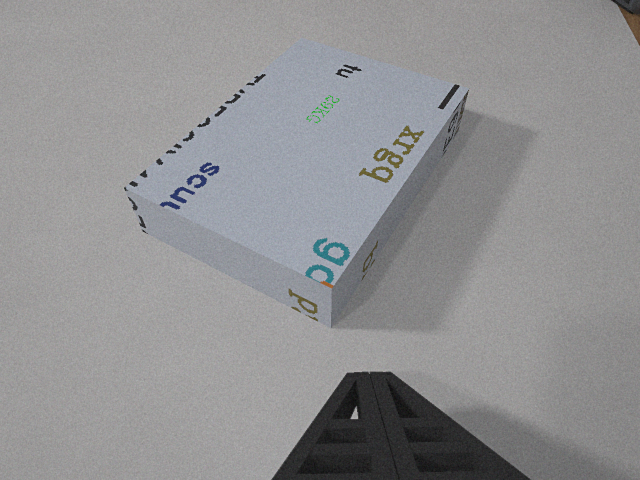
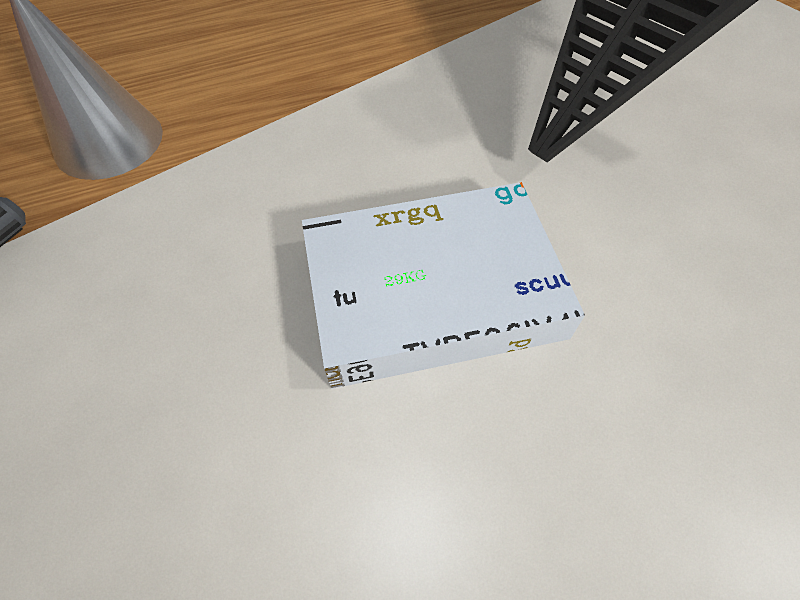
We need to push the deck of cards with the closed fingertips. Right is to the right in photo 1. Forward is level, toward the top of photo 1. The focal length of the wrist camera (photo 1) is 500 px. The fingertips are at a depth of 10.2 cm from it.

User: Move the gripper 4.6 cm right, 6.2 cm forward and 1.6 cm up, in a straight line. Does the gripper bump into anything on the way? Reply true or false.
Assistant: false
